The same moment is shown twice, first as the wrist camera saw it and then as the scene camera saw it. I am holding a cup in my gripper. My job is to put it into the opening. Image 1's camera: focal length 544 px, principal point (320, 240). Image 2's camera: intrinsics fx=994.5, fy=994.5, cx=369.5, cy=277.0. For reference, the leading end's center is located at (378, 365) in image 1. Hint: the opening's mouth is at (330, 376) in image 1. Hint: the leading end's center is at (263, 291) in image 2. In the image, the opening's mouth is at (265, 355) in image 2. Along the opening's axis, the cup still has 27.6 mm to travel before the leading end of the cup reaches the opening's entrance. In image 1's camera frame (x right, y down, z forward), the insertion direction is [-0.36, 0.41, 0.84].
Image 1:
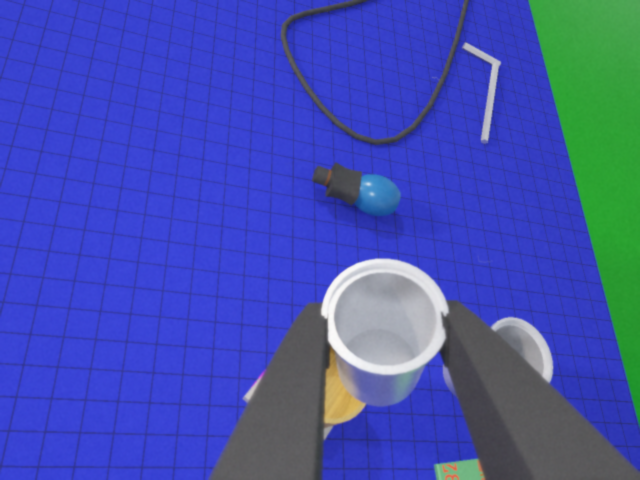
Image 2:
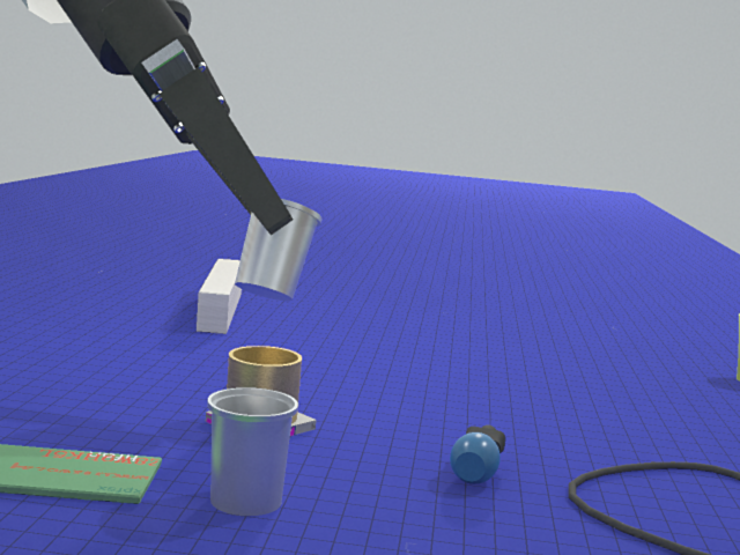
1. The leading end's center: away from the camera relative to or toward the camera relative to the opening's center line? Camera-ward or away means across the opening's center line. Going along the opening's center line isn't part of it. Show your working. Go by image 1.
Image 1: leading end at (378, 365), opening at (330, 376)
Image 2: leading end at (263, 291), opening at (265, 355)
Let g be the gap along the axis, d the offset away from image 1's camera, and s the offset downward in image 1
s ≈ 3.6 mm
In image 1 it looks 14.0 mm out along the axis: 0.42 g + 0.91 d - 0.02 s = 14.0
In image 2 it looks 25.6 mm out along the axis: 0.96 g - 0.26 d - 0.08 s = 25.6
Solving: g = 27.7 mm, d = 2.7 mm
So: Away

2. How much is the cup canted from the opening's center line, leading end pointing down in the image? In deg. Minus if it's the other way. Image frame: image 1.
17

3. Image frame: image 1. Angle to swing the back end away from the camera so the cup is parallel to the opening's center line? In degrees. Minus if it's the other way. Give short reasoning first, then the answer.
Leading end at (378, 365)
30 mm back along its center line: (383, 322)
If it were straight, that would be at (432, 338)
The difference has a component of 29.2 px toward the camera
At about 3.33 px/mm, that's 29.2 / 3.33 = 8.8 mm
Its back end leans asin(8.8 / 30) = 17° that way, so its leading end points away from the camera
So: 17
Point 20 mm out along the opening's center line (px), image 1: (355, 363)
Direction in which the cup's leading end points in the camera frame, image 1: [0.05, 0.55, 0.84]
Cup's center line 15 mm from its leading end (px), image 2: (273, 256)
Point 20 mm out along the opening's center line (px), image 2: (269, 308)
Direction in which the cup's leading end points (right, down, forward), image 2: [-0.25, 0.95, -0.21]
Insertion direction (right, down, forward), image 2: [-0.09, 0.98, 0.18]
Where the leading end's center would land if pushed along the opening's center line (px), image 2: (258, 357)
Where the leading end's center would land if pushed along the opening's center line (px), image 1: (342, 383)

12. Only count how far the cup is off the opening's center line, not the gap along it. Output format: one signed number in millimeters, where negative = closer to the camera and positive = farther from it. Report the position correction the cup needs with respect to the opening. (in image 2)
3.5

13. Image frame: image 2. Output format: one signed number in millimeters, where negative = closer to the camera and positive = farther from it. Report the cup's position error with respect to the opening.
-3.5
